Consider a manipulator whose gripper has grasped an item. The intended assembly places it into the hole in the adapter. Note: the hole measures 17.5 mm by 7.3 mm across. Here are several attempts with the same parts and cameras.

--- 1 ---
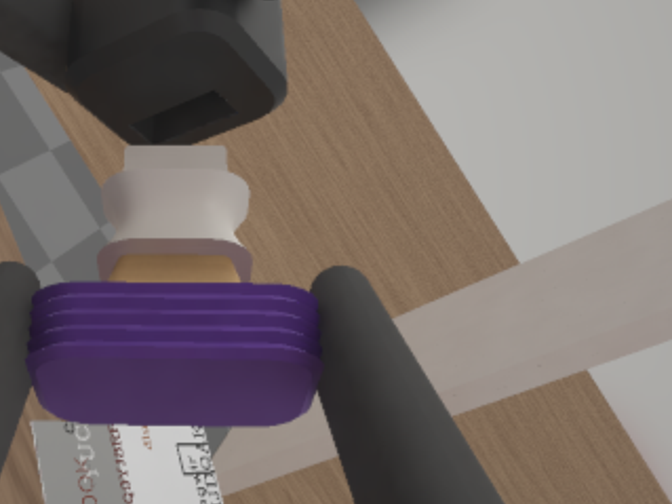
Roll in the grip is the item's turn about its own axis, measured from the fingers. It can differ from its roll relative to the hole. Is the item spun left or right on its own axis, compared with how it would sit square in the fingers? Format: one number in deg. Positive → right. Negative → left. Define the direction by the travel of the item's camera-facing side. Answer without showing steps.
-1

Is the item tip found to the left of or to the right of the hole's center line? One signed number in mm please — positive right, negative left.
-1.2
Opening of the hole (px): [182, 119]
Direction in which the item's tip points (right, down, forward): [0.03, -0.83, 0.55]

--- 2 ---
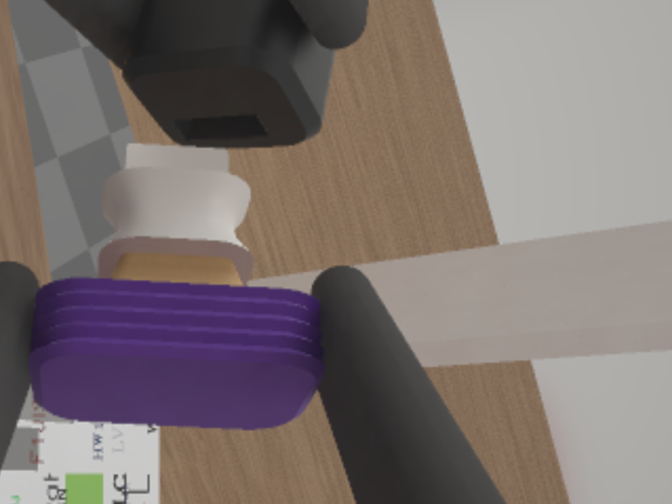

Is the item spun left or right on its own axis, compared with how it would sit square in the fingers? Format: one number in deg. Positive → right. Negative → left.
5

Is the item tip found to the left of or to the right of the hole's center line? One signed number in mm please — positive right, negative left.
-6.4
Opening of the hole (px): [219, 128]
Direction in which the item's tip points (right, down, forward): [0.03, -0.83, 0.55]

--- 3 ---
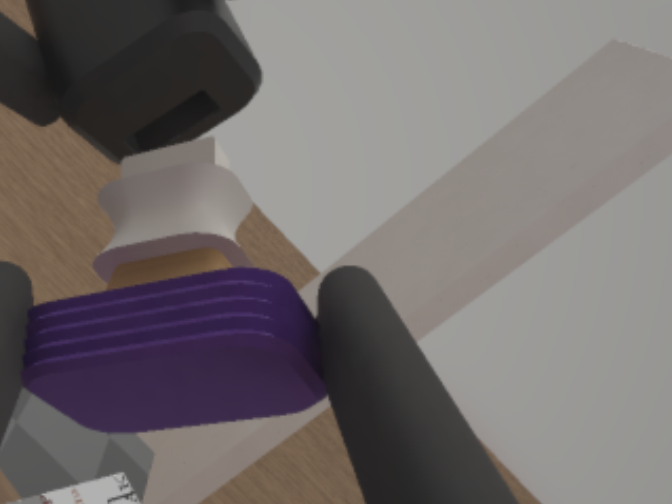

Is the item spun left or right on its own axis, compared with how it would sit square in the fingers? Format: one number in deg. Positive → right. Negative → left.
-23

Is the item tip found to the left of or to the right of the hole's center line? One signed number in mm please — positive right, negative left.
-1.6
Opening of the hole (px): [172, 125]
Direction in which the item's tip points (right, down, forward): [0.03, -0.83, 0.55]

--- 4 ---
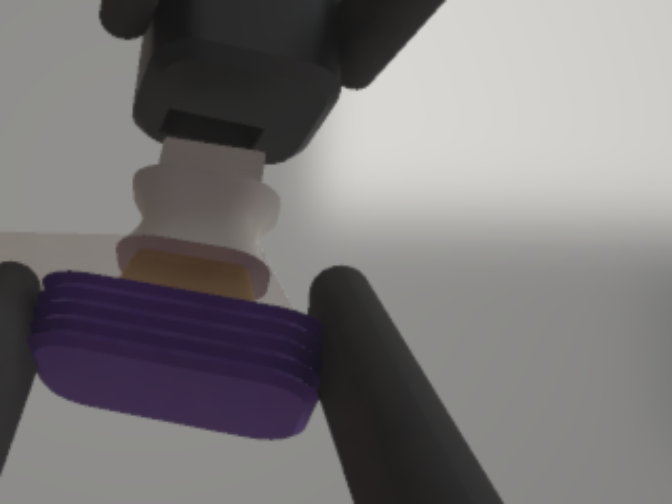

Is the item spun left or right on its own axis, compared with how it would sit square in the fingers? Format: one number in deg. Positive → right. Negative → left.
0

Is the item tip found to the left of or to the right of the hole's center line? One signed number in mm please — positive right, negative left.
1.0
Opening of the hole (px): [210, 130]
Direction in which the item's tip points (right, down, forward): [0.20, -0.85, 0.49]

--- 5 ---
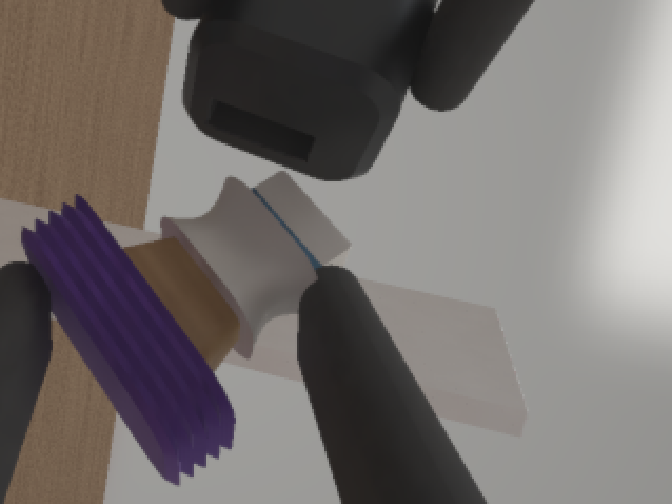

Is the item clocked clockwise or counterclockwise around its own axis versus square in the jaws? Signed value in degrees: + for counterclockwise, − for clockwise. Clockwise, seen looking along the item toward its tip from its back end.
3

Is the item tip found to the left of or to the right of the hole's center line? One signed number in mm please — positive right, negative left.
13.6
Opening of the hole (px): [259, 131]
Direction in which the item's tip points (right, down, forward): [0.83, -0.50, 0.24]

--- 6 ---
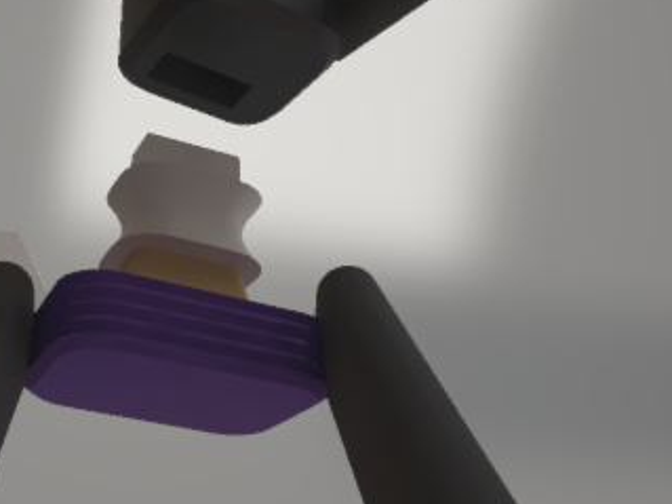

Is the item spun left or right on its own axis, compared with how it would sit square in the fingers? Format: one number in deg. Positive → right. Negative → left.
21

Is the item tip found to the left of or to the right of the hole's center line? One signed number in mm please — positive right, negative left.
-2.3
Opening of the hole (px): [199, 82]
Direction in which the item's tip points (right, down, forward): [0.08, -0.85, 0.51]

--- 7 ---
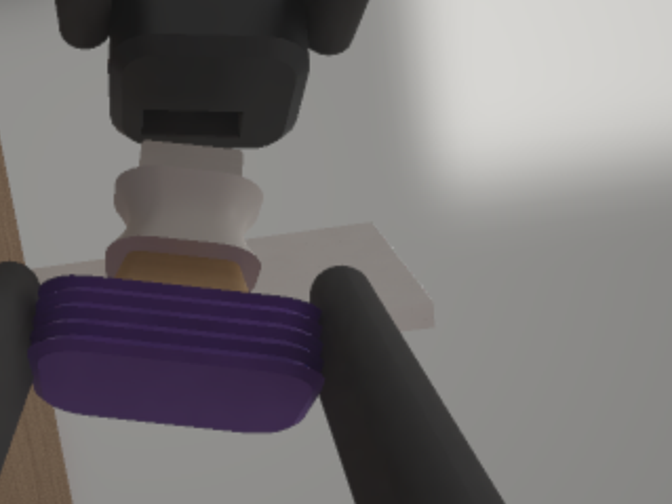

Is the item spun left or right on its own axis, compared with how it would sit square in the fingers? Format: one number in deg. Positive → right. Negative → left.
4

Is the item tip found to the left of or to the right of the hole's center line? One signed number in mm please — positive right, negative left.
0.0
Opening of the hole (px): [190, 124]
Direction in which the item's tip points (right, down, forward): [0.10, -0.84, 0.53]

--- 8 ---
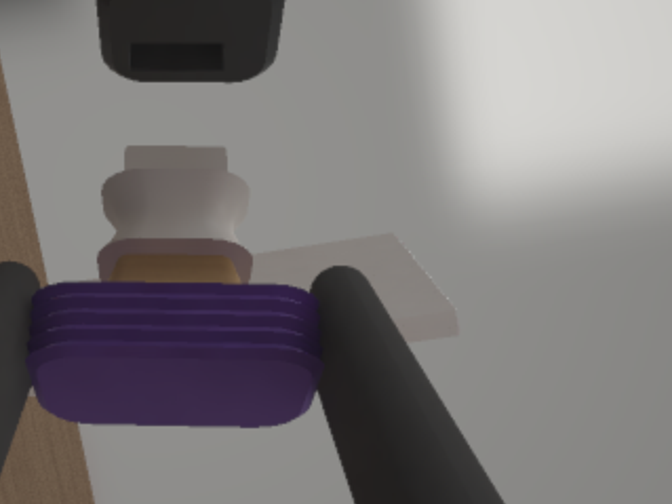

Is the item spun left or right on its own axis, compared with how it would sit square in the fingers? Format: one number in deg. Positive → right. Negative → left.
0

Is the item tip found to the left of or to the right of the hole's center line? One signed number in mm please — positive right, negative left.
0.0
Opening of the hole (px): [176, 57]
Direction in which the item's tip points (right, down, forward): [0.03, -0.83, 0.55]
